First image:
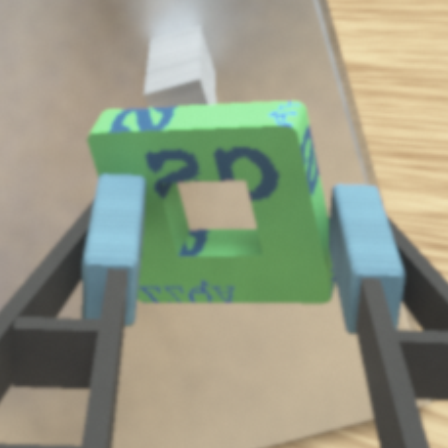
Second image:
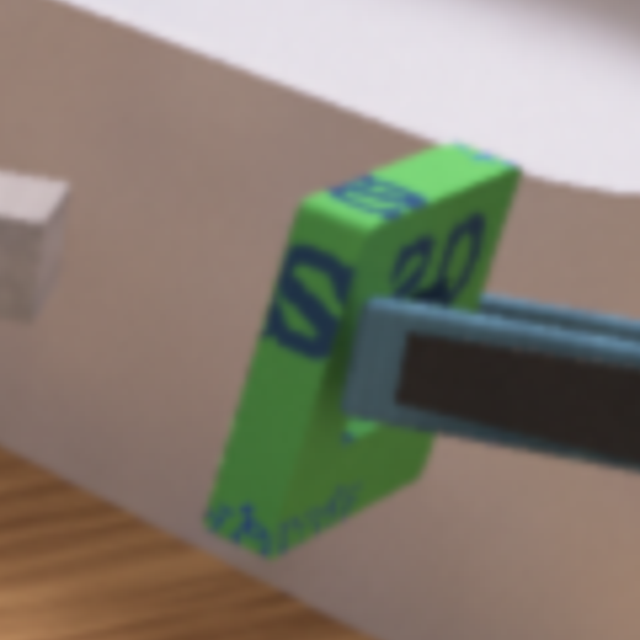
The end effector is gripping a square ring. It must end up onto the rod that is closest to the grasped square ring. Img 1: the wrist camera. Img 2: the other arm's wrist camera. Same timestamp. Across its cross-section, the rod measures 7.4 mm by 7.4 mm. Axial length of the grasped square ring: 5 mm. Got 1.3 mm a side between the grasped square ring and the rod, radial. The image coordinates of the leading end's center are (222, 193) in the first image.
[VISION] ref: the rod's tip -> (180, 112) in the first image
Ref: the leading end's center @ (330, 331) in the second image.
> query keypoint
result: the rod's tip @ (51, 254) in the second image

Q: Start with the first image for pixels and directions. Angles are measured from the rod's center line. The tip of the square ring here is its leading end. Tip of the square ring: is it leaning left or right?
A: Right.

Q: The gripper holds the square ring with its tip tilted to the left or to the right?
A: The tip is tilted to the right.

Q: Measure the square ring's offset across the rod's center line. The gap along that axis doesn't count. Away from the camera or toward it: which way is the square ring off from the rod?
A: away

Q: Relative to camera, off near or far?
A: Far

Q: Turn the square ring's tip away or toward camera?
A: away

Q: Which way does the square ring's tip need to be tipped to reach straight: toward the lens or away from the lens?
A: Away from the lens, by 11°.

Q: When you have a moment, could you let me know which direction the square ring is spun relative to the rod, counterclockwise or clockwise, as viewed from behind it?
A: Clockwise

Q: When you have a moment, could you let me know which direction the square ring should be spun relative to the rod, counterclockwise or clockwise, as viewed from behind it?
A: Counterclockwise

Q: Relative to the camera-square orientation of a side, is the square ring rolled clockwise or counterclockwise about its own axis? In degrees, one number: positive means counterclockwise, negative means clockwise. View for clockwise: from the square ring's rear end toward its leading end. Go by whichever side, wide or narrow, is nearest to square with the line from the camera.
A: 30

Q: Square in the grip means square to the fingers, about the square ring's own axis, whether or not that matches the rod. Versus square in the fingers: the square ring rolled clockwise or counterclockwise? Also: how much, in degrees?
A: Counterclockwise, 16°
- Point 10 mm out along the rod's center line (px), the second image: (200, 281)
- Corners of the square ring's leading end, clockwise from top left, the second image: (297, 198), (458, 136), (358, 448), (197, 532)
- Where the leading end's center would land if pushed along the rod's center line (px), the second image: (60, 281)
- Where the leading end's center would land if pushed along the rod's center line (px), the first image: (219, 129)
